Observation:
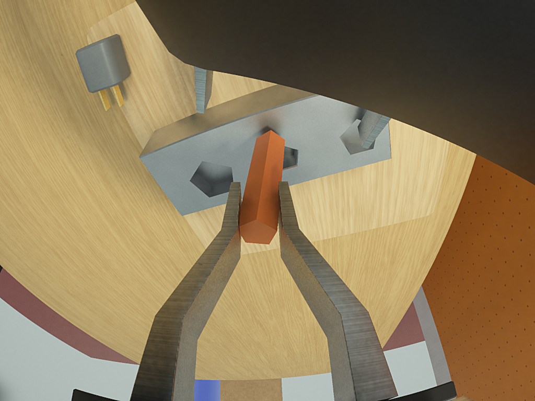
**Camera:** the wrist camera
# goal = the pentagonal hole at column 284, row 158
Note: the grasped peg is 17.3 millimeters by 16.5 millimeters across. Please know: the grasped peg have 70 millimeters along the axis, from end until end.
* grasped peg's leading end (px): (270, 142)
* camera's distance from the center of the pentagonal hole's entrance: 18.7 cm
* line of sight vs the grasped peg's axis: 33 degrees
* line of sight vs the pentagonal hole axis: 34 degrees
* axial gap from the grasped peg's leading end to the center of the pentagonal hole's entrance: 9 mm
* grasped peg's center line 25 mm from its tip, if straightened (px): (272, 166)
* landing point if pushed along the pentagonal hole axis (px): (270, 135)

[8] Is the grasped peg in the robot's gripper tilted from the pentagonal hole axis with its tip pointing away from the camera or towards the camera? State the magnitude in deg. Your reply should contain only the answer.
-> 2 degrees towards

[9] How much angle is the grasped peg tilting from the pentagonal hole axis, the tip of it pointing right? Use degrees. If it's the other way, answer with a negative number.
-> 7

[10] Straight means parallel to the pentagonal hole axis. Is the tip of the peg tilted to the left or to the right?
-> The tip is tilted to the right.

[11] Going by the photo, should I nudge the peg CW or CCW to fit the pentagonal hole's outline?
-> Nudge it 19° CCW.

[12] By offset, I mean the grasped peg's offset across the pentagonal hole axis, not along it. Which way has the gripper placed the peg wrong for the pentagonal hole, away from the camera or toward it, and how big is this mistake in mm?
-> Toward the camera, 19 mm.

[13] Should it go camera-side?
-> No.

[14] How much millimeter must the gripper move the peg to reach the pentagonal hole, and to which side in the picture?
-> 8 mm to the right

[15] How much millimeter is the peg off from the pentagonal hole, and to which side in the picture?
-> 8 mm to the left
